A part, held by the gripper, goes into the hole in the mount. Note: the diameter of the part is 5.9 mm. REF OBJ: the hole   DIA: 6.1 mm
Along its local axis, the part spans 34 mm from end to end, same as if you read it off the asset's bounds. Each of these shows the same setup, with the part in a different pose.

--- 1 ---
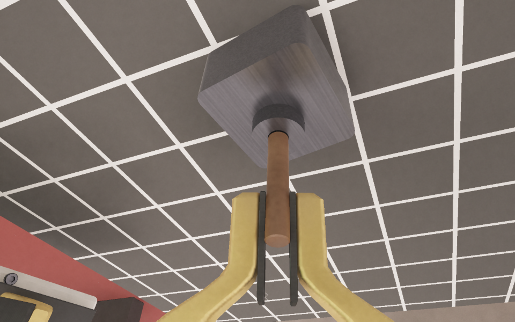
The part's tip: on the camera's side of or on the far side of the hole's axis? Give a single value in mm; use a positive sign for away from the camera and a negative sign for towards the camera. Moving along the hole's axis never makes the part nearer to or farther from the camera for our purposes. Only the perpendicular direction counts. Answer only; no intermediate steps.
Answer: 0.0
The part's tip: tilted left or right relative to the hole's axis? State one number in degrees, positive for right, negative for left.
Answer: 0
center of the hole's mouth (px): (278, 137)

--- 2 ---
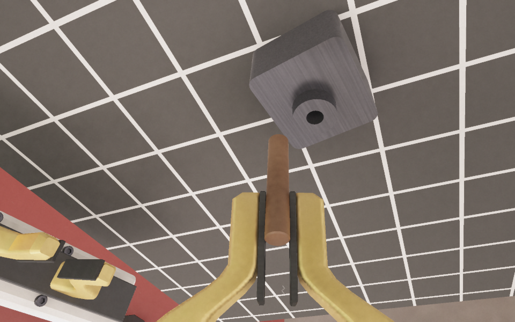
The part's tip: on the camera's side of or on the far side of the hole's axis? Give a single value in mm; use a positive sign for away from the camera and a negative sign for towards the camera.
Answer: -9.4
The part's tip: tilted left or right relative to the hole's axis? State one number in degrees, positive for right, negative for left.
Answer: 0
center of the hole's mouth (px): (315, 117)
